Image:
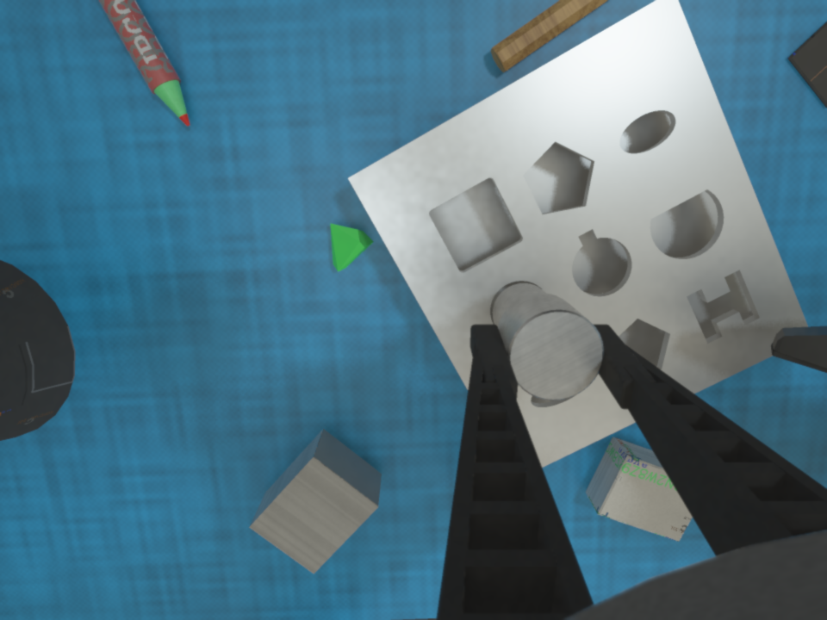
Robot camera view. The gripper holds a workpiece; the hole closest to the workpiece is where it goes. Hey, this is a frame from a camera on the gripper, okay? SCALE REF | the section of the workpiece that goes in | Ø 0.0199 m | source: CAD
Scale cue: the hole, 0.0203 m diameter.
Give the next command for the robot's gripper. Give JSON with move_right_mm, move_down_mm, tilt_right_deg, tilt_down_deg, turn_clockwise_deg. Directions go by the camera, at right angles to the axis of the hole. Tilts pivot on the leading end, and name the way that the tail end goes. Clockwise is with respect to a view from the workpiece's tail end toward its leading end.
{"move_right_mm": -0.2, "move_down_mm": 0.0, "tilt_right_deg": 0, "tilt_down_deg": 0, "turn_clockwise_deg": 0}
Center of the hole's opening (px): (520, 310)
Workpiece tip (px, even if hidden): (521, 311)
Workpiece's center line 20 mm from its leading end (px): (533, 327)
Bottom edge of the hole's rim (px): (518, 338)
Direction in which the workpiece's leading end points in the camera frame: [0.01, -0.23, 0.97]
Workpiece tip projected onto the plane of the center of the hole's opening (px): (520, 310)
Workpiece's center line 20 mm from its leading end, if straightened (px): (534, 327)
